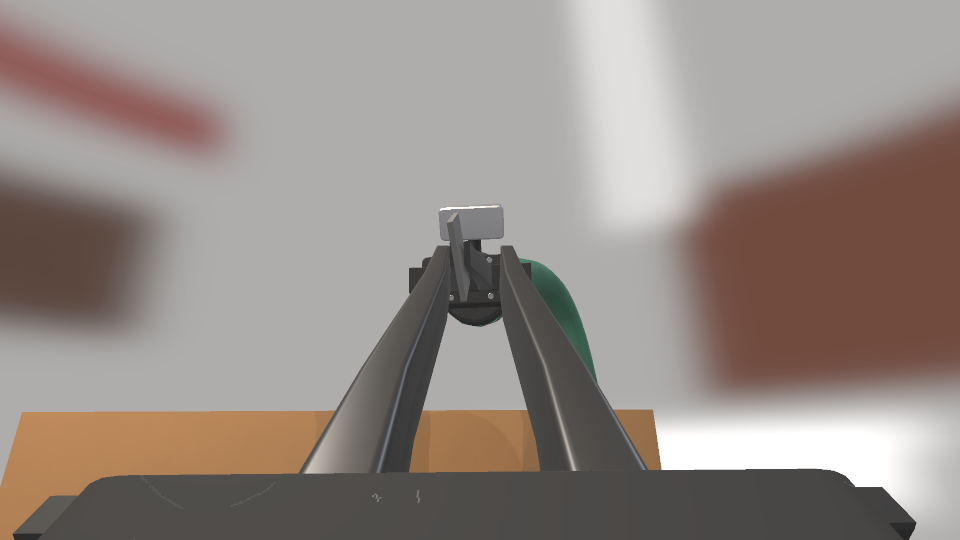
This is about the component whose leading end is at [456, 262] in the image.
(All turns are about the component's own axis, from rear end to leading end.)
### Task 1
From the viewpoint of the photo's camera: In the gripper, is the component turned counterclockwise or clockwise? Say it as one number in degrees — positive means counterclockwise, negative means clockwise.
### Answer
6

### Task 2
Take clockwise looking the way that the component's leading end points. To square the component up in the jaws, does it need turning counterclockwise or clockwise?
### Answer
Counterclockwise
